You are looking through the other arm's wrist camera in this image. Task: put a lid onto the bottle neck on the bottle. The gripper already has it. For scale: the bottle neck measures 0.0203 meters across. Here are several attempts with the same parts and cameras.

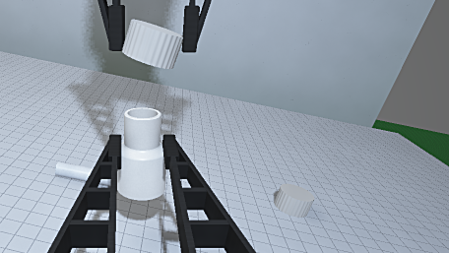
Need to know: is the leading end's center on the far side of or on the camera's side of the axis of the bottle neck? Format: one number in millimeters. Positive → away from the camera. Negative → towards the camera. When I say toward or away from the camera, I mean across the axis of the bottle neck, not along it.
-6.4
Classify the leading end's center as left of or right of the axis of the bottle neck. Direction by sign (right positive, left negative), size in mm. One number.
2.0
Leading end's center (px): [147, 59]
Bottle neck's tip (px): [142, 113]

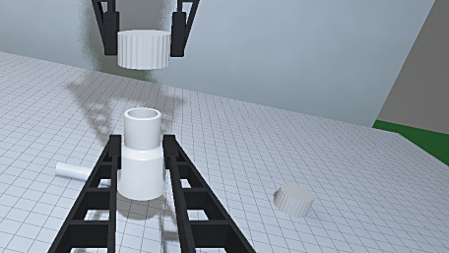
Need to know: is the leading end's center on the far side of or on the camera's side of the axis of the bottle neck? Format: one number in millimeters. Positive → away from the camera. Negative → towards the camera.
0.0
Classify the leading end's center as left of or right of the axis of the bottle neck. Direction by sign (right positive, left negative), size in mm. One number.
0.0
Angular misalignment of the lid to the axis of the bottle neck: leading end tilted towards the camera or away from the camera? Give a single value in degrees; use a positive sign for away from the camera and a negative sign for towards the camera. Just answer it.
0
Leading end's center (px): [143, 63]
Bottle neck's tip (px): [142, 113]

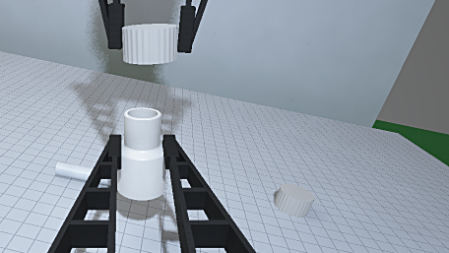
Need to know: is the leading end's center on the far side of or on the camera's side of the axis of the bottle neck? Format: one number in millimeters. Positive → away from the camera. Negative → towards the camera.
-6.2
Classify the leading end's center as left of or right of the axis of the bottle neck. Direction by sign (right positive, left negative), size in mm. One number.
3.2
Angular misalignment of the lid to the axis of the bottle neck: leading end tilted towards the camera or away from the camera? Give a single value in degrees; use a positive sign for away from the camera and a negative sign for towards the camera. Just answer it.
0
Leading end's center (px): [150, 59]
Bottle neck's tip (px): [142, 113]

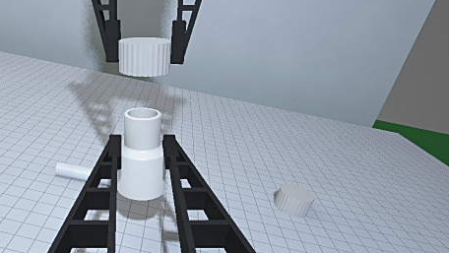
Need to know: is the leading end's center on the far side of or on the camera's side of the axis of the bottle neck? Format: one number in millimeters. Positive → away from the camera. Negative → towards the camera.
2.5
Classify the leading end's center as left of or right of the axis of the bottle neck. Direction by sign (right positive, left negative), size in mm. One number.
0.4
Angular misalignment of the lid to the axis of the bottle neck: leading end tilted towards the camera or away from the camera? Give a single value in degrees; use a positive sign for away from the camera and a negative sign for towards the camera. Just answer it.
0
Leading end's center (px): [144, 70]
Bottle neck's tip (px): [142, 113]

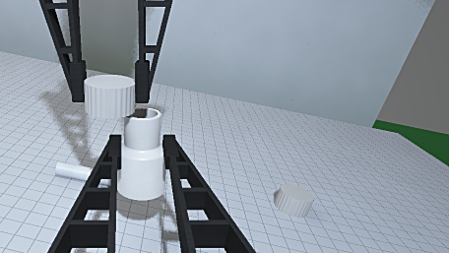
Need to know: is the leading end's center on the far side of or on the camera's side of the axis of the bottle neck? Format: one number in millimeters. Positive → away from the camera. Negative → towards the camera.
-3.7
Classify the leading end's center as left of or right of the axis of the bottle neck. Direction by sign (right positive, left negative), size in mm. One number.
-17.8
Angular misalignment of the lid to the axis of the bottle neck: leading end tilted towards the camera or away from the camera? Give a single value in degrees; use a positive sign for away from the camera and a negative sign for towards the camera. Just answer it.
2
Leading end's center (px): [109, 109]
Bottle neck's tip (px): [142, 113]

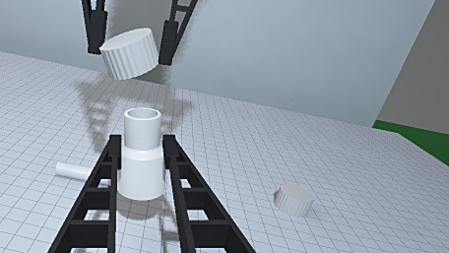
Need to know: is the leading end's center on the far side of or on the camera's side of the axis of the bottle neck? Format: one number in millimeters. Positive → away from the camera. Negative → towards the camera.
-3.1
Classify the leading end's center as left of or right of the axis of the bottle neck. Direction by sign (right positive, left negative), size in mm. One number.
-4.6
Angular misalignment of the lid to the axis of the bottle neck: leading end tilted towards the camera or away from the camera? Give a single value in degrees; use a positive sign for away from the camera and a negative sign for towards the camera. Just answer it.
7
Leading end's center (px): [134, 67]
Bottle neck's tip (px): [142, 113]

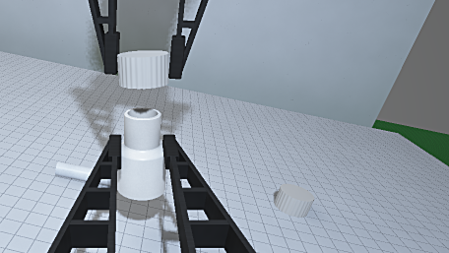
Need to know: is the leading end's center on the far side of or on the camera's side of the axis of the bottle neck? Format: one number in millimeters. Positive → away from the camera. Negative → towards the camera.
2.0
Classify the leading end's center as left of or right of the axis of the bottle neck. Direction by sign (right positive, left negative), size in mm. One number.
0.2
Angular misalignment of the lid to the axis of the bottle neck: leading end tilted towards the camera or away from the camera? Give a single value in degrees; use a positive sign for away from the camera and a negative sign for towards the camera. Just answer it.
-2
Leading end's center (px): [143, 83]
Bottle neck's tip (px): [142, 113]

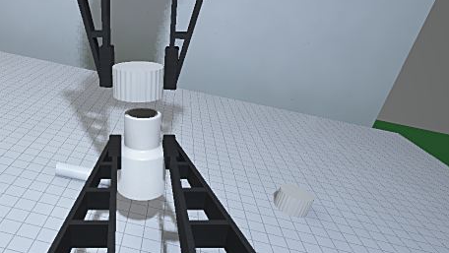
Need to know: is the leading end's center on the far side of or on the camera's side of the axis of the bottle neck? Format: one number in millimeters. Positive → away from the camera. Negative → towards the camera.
-0.7
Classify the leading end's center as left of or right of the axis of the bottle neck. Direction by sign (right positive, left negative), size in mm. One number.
-2.7
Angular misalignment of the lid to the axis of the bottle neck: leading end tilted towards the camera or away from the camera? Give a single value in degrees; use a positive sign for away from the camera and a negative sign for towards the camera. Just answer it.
0
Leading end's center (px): [138, 95]
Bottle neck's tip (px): [142, 113]
